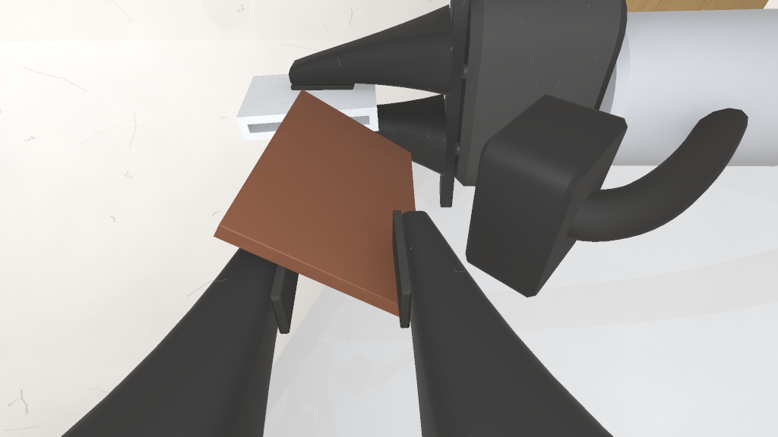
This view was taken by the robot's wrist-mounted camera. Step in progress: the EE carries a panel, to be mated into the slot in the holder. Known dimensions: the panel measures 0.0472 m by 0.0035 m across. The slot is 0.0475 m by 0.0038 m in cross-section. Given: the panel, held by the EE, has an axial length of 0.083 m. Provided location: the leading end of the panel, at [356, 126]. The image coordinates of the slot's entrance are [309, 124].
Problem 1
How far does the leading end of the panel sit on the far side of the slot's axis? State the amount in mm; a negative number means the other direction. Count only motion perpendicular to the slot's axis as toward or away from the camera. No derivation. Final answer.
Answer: -5.2
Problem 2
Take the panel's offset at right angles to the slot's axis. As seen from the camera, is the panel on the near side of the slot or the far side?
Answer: near
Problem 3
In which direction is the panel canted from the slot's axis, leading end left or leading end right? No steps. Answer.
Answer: right
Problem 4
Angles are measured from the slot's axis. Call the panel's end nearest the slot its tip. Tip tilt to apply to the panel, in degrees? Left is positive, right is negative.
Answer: +5°
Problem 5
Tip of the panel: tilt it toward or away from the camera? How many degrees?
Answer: Toward, 8°
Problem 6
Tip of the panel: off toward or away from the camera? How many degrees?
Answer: Away, 8°
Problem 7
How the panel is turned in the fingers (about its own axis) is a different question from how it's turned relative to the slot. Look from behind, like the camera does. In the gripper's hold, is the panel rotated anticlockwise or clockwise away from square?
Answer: It's rotated clockwise by 32 degrees.
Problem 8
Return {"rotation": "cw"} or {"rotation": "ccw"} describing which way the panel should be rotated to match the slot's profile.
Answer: {"rotation": "ccw"}
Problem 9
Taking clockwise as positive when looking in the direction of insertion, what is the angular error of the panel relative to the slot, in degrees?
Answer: 35°
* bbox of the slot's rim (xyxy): [247, 115, 369, 133]
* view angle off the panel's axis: 23 degrees
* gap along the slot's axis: 6.2 mm
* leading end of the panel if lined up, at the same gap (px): [307, 132]
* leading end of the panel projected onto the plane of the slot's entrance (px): [356, 117]
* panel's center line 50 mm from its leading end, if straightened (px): [357, 216]
